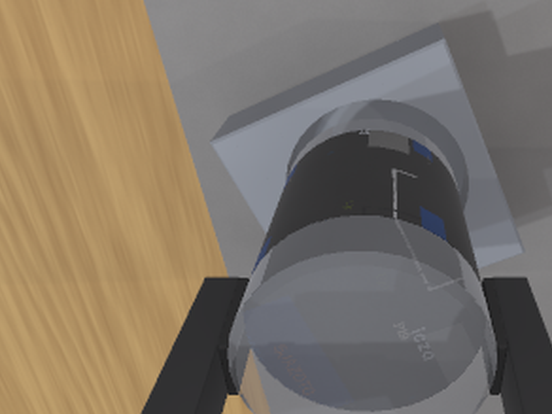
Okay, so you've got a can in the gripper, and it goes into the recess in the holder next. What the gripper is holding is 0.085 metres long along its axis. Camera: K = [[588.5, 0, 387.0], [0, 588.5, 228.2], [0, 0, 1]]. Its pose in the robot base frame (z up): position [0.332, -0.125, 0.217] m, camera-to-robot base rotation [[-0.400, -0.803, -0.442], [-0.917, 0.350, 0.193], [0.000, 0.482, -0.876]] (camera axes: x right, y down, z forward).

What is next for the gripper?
It's lined up and straight, so slide it straight in.
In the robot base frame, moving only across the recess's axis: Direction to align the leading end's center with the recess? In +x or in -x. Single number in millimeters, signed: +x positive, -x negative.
-0.7
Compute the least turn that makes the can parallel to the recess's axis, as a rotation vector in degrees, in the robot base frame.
[0, 0, 0]
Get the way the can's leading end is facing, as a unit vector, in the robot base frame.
[-0.01, 0.00, -1.00]
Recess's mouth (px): (377, 189)
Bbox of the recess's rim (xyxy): [286, 99, 468, 266]
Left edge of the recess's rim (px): (286, 184)
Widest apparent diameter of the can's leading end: 157 px
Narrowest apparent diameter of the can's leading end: 142 px
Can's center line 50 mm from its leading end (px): (367, 280)
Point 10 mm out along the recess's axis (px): (377, 201)
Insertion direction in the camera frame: [0.00, -0.48, 0.88]
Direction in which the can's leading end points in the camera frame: [0.00, -0.48, 0.88]
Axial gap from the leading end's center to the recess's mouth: 7.9 mm
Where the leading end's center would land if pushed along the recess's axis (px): (372, 188)
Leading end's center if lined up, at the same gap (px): (377, 198)
